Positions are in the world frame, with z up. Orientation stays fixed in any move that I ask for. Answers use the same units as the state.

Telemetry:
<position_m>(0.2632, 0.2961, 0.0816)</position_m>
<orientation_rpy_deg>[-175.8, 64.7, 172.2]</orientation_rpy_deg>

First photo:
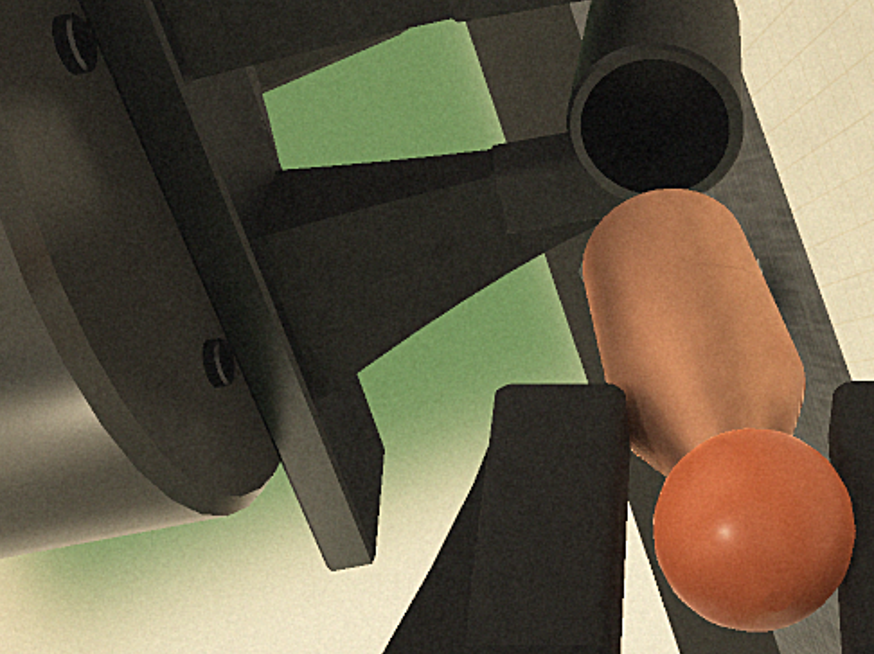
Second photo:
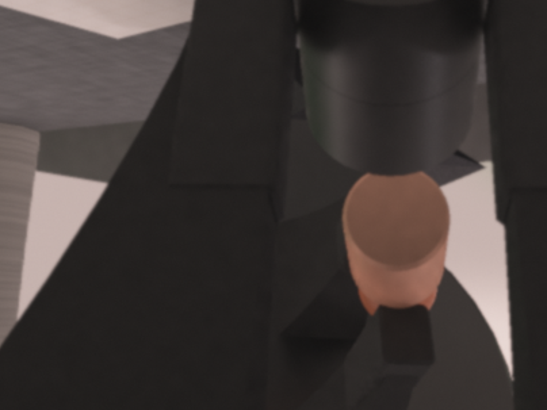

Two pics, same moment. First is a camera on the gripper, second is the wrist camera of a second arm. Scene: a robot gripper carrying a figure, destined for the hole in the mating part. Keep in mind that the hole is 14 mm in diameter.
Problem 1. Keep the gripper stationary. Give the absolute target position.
(0.2632, 0.2961, 0.0816)

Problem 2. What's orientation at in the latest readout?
[-175.8, 64.7, 172.2]
